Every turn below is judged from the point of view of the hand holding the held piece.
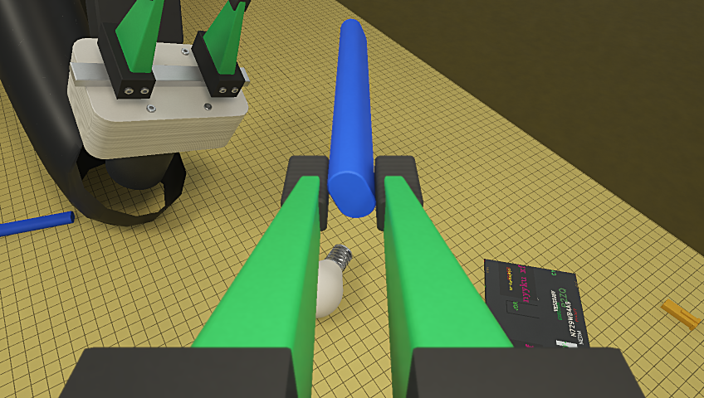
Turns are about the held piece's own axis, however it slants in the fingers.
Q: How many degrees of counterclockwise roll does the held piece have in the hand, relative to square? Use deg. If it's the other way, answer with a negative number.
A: 24
